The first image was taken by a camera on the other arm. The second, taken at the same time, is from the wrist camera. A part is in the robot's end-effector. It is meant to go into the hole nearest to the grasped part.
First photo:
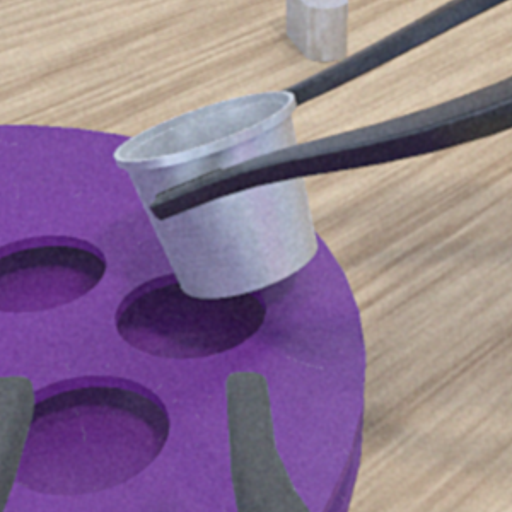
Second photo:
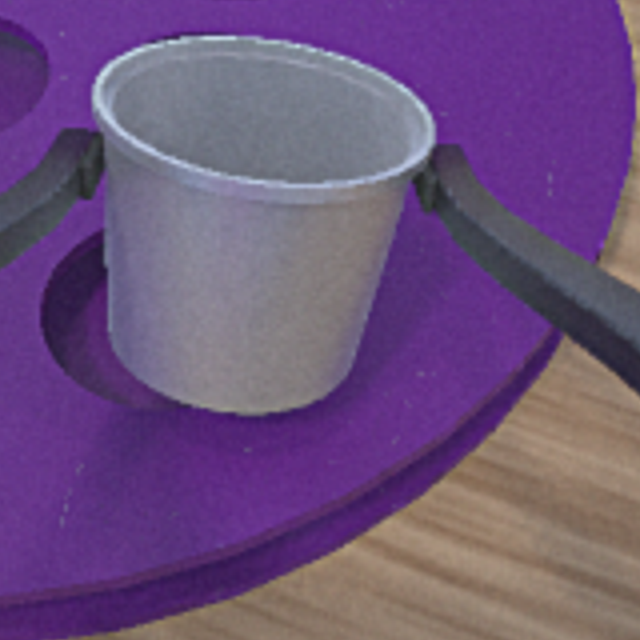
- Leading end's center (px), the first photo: (248, 264)
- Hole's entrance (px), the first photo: (190, 311)
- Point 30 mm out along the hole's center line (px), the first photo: (179, 204)
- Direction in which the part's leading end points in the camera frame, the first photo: [0.30, 0.86, 0.40]
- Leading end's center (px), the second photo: (232, 334)
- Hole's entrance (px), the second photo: (162, 306)
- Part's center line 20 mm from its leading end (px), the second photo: (250, 211)
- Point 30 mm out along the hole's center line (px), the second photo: (156, 168)
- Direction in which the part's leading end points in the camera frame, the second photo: [-0.11, 0.88, 0.46]
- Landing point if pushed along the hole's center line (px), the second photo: (231, 372)
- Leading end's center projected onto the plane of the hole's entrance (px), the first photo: (250, 296)
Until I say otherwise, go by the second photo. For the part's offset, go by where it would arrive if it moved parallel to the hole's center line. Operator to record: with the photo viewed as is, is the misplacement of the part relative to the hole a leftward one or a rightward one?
Rightward
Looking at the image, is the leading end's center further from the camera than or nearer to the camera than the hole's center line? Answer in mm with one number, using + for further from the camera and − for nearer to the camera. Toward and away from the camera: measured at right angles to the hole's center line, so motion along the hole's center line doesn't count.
-12.4
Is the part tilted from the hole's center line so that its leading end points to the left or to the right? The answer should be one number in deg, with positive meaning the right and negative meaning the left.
-6.5
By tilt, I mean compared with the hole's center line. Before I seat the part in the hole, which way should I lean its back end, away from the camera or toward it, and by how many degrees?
Toward the camera, by 17.6 degrees.
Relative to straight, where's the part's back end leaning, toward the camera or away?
It's leaning away from the camera.
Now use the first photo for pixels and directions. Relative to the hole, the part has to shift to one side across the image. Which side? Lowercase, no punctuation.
left
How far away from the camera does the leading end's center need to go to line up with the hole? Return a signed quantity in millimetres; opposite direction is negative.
-4.7
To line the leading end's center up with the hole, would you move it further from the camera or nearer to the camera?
Nearer
